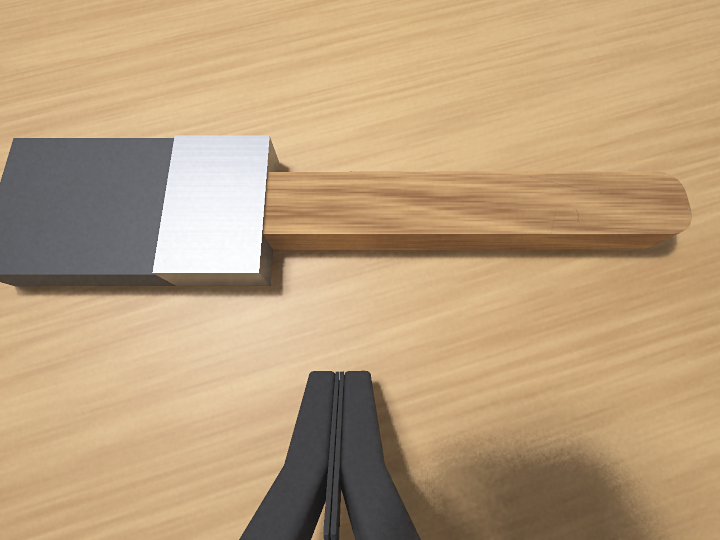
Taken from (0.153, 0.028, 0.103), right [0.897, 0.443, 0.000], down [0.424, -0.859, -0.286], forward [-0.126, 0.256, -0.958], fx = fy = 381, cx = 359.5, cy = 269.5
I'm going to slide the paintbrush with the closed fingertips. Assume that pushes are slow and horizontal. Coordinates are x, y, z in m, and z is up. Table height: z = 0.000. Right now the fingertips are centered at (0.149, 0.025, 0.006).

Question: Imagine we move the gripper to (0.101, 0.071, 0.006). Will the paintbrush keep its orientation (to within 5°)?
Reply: Yes.
